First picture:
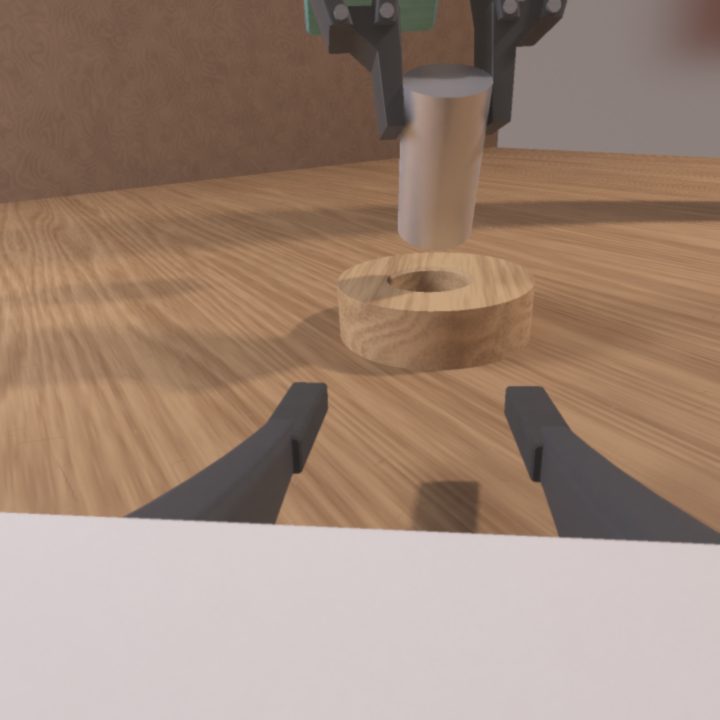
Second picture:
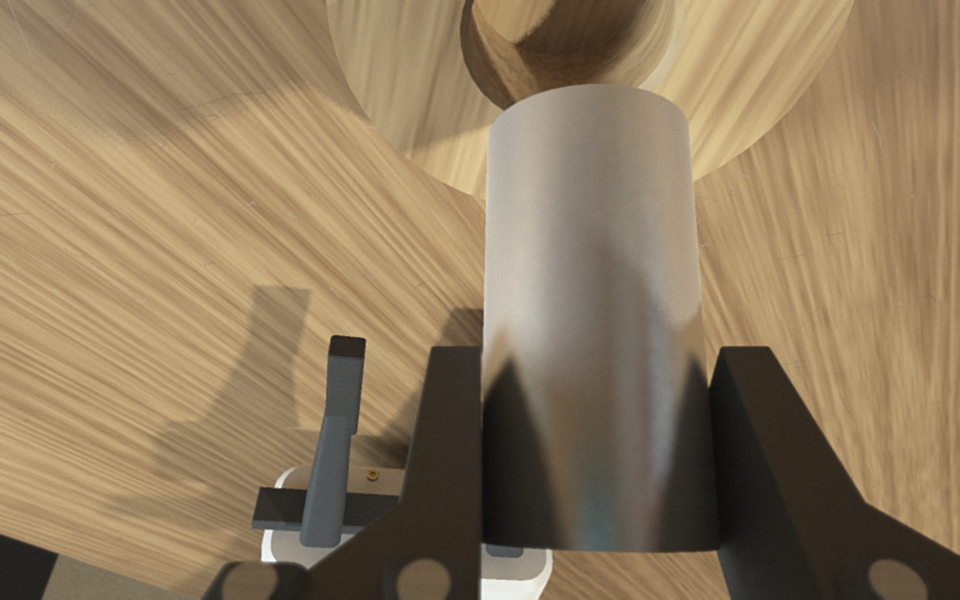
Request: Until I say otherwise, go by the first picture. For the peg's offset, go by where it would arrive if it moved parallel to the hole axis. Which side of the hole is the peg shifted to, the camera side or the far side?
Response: The camera side, 3.9 mm.
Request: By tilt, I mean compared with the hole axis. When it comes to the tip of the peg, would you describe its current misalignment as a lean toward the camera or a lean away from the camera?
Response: Away
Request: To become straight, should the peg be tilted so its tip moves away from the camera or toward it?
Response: It should be tilted so its tip moves toward the camera.
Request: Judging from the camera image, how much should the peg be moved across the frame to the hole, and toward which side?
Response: 1.7 mm toward the left
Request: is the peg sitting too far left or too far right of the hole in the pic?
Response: too far right
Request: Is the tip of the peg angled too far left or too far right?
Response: Too far left
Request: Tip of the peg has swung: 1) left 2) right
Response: 1
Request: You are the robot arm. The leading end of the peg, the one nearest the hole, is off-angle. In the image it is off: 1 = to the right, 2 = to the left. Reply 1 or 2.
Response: 2
